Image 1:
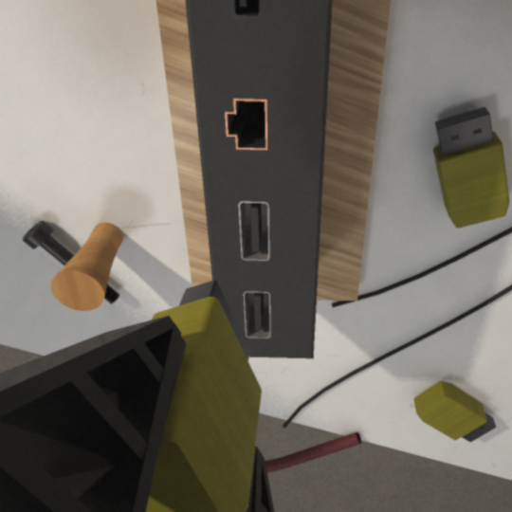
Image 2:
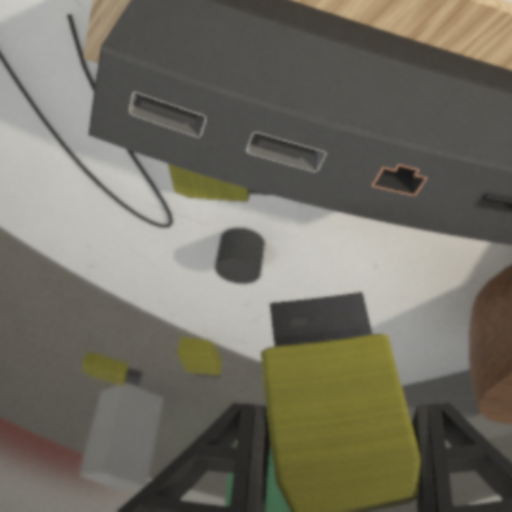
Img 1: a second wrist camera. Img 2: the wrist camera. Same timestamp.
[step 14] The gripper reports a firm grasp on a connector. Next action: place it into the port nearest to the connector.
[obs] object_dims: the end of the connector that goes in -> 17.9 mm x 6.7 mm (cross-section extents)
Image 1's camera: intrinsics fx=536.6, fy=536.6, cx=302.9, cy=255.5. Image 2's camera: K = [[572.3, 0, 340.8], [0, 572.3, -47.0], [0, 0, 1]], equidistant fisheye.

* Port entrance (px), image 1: (254, 232)
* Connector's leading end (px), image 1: (218, 320)
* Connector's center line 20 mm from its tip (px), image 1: (200, 387)
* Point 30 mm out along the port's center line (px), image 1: (243, 304)
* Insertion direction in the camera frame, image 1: [0.01, -0.59, 0.81]
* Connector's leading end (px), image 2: (316, 304)
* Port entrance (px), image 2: (286, 152)
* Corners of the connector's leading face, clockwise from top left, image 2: (268, 301), (363, 290), (361, 306), (271, 316)
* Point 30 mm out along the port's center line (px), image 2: (275, 246)
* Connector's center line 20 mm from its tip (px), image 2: (332, 396)
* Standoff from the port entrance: 44.7 mm
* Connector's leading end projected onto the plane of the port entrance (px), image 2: (322, 153)
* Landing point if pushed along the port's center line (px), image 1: (241, 205)
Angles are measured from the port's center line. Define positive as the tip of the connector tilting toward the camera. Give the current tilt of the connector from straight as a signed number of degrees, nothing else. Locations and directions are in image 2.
3
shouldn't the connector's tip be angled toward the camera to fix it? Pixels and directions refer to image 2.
no
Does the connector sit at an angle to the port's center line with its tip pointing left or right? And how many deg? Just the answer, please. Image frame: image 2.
10° left
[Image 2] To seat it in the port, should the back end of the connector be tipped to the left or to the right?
left
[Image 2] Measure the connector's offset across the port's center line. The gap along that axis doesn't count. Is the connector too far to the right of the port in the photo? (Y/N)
Y
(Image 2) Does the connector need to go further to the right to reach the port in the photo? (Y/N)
N
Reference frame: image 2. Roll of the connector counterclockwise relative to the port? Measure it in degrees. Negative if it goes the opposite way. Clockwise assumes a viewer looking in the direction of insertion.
21
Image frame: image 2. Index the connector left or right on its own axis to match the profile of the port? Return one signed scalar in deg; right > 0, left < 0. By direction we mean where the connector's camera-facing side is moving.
21
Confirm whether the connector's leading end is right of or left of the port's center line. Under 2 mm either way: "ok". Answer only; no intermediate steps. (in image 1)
Left
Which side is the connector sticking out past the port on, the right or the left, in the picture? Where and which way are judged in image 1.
left
